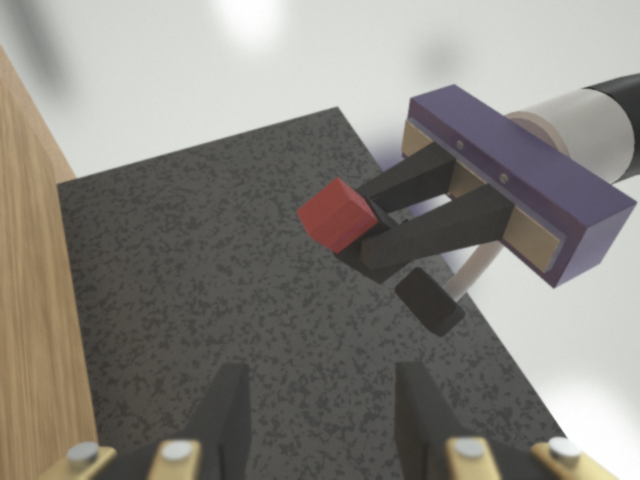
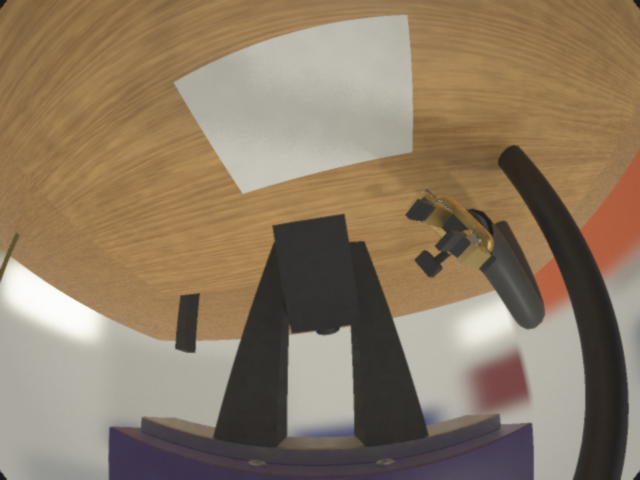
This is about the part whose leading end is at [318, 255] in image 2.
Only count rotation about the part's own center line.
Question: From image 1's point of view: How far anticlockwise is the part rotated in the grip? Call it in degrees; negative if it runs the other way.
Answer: -9
